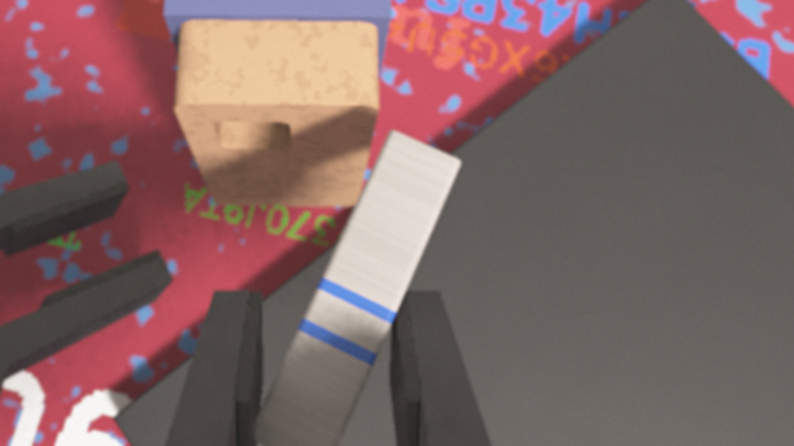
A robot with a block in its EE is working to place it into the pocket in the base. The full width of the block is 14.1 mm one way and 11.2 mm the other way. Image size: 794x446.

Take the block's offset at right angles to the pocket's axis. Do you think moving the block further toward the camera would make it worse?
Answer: Yes

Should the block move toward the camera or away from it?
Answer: away

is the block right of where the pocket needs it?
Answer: yes

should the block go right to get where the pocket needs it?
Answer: no

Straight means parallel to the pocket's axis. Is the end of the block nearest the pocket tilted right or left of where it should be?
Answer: right

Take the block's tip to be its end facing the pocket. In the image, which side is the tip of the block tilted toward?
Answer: Right
